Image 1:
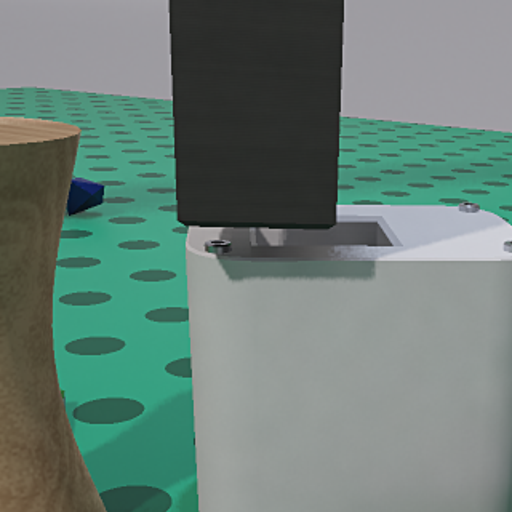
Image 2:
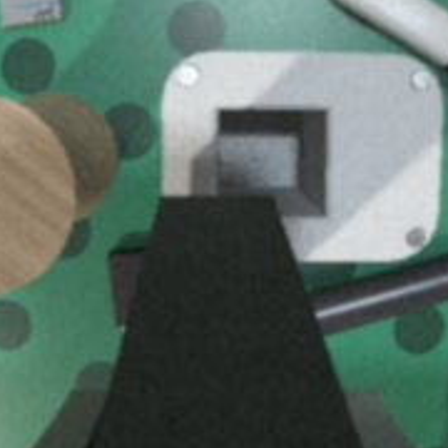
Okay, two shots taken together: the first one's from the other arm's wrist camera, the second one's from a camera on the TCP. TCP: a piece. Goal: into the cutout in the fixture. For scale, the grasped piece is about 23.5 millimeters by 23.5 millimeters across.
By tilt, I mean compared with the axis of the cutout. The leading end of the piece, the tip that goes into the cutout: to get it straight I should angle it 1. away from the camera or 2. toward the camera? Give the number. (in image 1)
2
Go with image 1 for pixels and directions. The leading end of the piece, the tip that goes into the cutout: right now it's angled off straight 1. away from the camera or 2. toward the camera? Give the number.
1
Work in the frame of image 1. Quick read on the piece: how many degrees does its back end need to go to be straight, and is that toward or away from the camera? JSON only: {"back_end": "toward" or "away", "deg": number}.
{"back_end": "away", "deg": 4}
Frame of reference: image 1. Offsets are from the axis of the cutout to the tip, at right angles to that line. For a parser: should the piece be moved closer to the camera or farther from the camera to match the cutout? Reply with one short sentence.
It should be moved farther from the camera.
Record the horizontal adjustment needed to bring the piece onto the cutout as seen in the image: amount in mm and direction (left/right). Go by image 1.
11.1 mm right
